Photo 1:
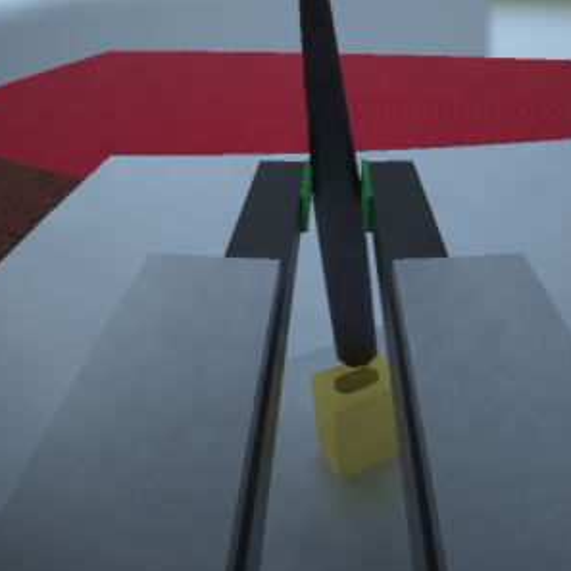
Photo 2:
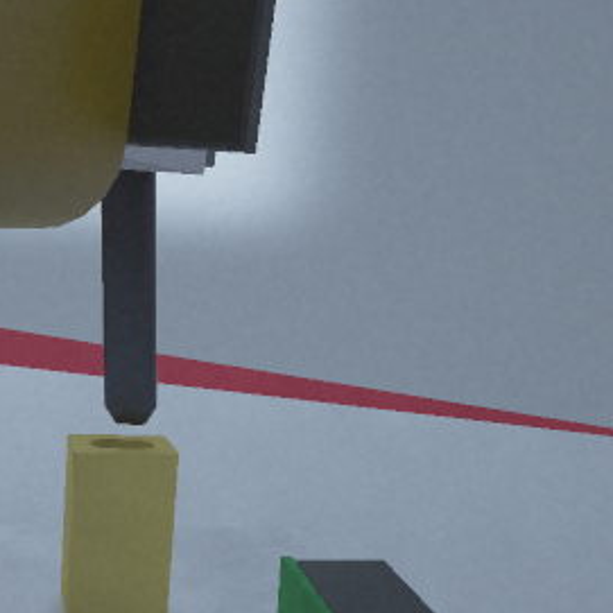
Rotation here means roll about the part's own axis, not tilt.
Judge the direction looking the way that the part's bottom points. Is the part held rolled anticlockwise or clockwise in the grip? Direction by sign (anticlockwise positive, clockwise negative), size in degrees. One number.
-1
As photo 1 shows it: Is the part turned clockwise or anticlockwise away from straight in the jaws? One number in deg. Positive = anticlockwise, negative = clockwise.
-1
